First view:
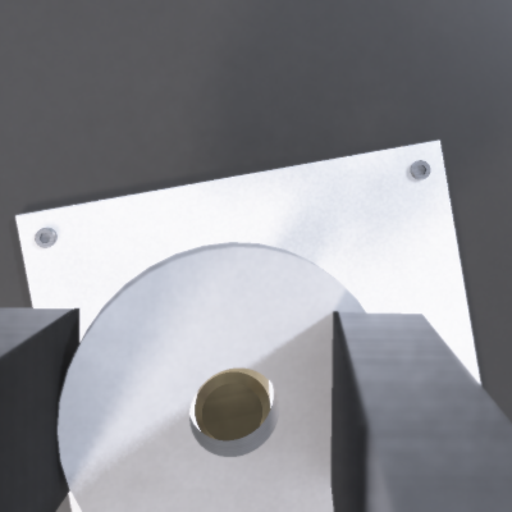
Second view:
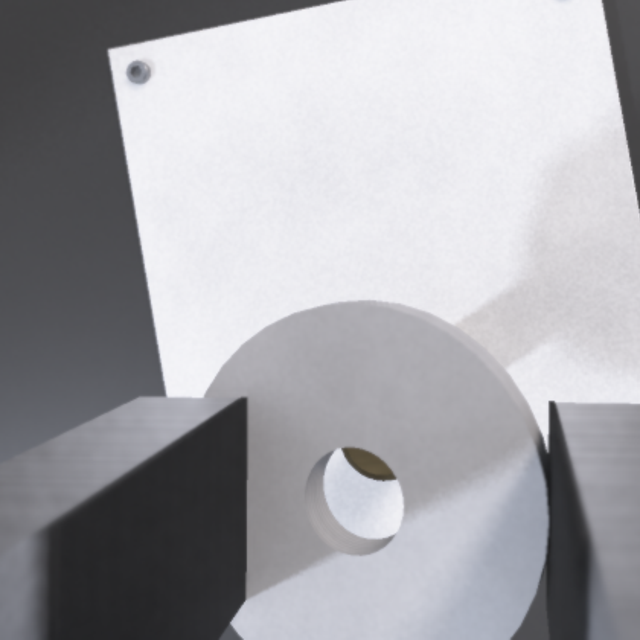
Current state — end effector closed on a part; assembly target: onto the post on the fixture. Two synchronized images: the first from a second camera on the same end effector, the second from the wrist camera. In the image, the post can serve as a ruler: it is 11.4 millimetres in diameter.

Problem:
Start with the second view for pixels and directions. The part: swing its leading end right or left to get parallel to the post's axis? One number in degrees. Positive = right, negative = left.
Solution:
-9

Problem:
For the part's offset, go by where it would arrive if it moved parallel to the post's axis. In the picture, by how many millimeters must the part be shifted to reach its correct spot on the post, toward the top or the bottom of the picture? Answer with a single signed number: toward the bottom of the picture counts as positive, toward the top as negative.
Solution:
-4 mm

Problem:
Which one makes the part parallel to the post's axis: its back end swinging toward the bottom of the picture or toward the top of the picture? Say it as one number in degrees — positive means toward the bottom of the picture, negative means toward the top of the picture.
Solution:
1
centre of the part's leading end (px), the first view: (231, 398)
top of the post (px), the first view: (232, 413)
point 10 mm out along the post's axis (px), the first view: (229, 447)
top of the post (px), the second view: (380, 439)
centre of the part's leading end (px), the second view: (369, 487)
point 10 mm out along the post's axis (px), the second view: (356, 467)
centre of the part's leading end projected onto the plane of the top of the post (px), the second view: (380, 472)
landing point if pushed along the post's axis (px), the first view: (232, 384)
